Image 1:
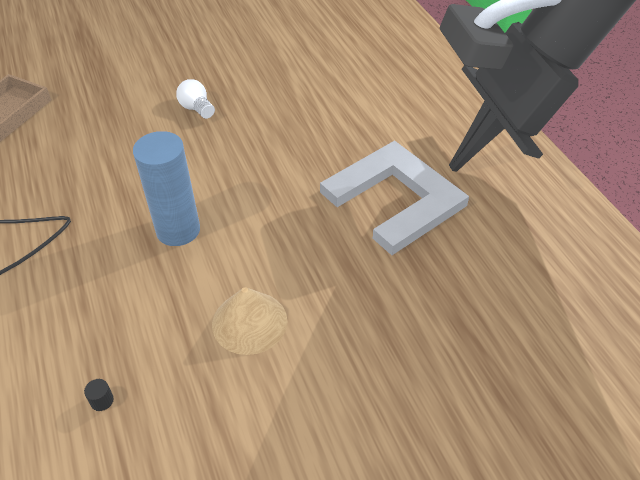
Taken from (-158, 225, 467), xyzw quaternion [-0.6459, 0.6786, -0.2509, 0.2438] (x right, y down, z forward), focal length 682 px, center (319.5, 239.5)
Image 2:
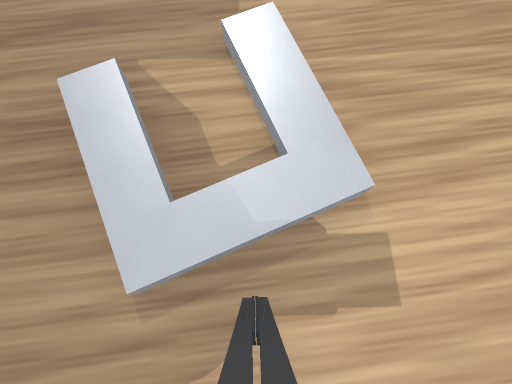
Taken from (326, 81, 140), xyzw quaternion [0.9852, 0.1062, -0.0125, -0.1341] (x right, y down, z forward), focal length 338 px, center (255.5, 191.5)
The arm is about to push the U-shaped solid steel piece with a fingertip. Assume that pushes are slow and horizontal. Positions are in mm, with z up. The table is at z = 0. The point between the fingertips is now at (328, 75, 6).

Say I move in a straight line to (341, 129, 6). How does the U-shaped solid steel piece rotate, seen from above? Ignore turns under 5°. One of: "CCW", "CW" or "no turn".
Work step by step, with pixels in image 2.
The push goes from (255, 302) to (312, 176).
In image 2, it goes mostly up.
The center of mass is at (217, 150).
The push's line passes right of the center of mass.
Pushing up, right of the center of mass, turns it counterclockwise.
Answer: CCW
